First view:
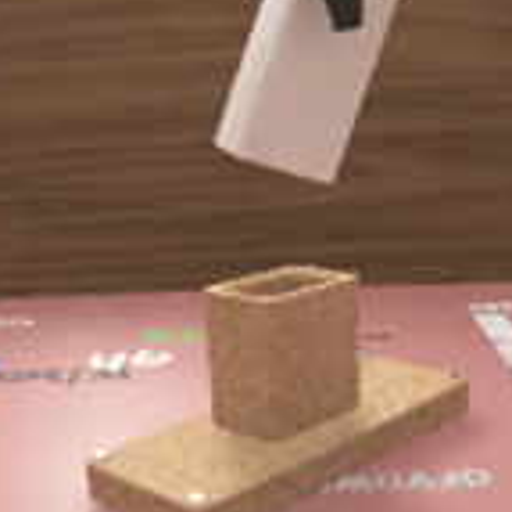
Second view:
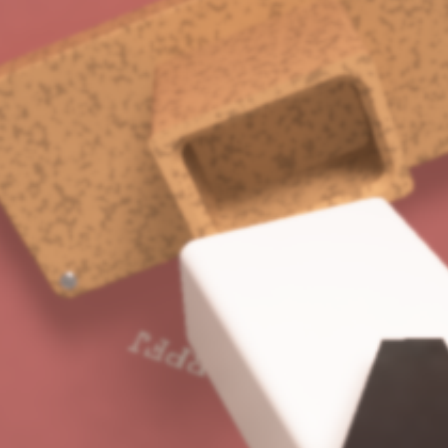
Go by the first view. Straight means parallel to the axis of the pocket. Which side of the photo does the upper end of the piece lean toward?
The right.

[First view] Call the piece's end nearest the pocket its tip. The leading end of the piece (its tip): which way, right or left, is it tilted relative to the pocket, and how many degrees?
Left, 21°

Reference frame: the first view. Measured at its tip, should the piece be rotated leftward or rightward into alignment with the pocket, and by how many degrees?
Rightward, 21°

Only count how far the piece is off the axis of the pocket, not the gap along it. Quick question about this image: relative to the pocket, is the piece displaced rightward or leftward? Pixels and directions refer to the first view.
It's displaced leftward.

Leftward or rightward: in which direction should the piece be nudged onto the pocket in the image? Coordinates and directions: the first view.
Rightward

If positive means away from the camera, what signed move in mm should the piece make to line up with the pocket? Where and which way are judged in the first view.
+4 mm

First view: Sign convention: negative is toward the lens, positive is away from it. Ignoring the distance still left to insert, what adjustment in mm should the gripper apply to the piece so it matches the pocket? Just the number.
4
